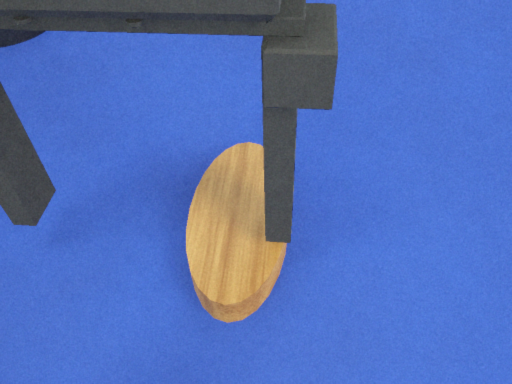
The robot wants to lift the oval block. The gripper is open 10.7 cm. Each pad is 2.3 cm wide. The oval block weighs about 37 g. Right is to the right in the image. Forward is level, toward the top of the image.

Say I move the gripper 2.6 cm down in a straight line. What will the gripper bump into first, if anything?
The oval block
